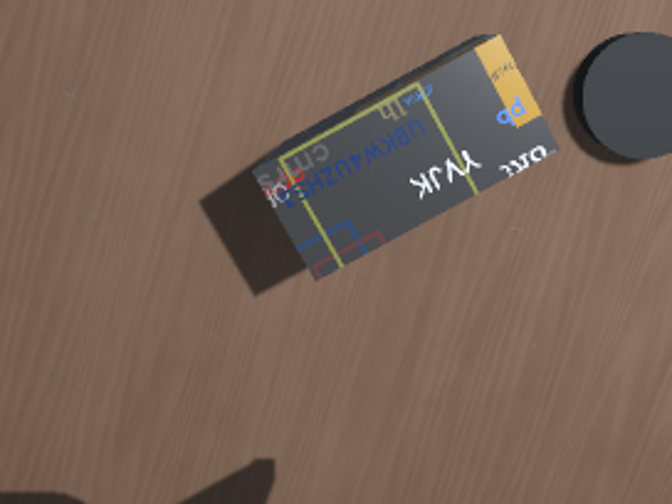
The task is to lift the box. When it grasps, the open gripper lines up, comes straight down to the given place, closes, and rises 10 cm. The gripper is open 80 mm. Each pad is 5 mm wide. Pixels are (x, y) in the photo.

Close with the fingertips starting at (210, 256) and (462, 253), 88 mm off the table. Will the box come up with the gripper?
No.
